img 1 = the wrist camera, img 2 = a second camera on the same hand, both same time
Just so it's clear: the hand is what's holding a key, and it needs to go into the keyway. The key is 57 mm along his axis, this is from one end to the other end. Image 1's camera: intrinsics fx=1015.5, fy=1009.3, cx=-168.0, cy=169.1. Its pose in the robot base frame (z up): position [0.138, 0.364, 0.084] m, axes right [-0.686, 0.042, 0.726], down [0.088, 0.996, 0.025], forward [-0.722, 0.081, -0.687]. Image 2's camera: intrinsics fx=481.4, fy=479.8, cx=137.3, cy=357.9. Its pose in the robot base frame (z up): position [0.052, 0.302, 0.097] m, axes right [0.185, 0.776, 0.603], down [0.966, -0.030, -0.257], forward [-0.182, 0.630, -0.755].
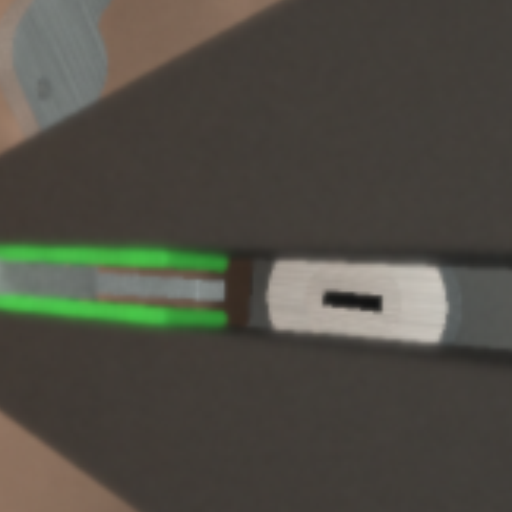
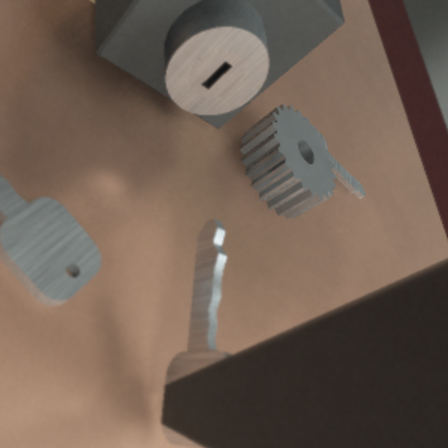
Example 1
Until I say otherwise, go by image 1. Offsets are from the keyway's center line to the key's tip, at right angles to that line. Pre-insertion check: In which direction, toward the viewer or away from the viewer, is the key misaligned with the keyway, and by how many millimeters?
Away from the viewer, 5.2 mm
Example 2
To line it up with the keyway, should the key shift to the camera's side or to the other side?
the camera's side
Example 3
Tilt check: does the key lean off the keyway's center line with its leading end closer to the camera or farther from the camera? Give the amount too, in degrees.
13° closer
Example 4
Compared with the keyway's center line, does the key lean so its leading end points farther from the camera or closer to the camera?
closer
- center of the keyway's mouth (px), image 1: [352, 300]
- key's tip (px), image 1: [215, 290]
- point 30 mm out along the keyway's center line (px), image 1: [287, 298]
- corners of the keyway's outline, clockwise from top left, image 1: [323, 289], [382, 295], [381, 312], [322, 306]
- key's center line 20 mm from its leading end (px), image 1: [119, 284]
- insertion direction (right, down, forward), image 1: [0.68, 0.11, 0.72]
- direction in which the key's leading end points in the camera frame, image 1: [0.83, 0.11, 0.55]
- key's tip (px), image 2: [214, 221]
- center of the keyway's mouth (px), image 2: [216, 75]
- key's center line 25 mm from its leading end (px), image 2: [205, 318]
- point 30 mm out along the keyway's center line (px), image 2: [226, 167]
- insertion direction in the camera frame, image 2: [-0.03, -0.95, 0.30]
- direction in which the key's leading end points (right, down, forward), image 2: [0.10, -0.99, 0.12]
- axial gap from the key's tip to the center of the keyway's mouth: 0.0429 m
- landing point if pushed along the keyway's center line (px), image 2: [202, 88]
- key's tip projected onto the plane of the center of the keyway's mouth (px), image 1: [318, 295]
